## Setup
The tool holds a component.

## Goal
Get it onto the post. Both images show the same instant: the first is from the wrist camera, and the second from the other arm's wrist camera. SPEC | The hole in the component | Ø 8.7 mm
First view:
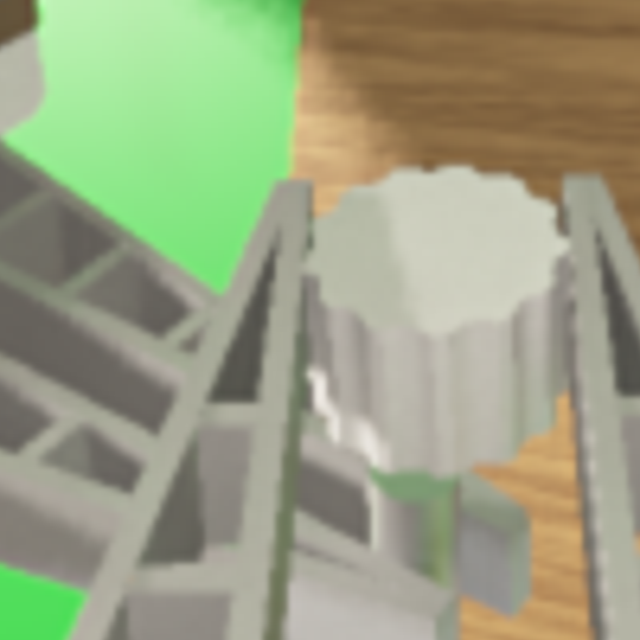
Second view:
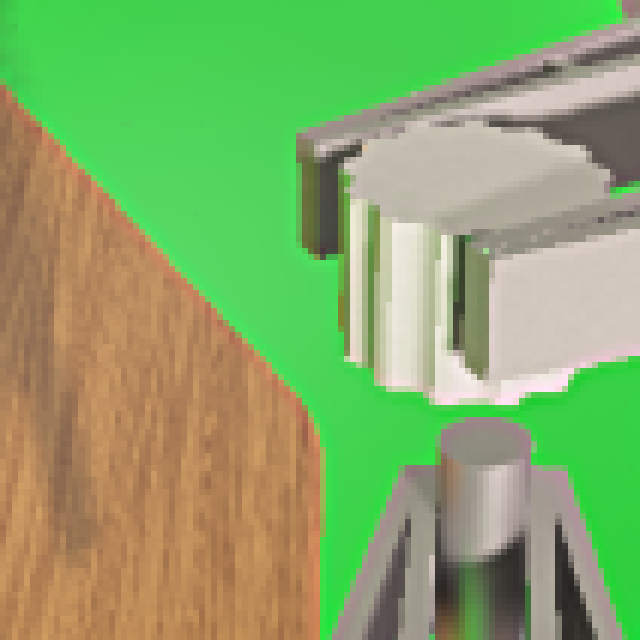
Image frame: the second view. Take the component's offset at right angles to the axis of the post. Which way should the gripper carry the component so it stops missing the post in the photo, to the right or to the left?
It should carry it to the right.
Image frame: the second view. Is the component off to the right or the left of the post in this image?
The left
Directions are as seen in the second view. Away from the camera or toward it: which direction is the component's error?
Away from the camera.
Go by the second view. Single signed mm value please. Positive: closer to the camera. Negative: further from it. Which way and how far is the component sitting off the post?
-2
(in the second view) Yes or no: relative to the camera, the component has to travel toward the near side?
Yes
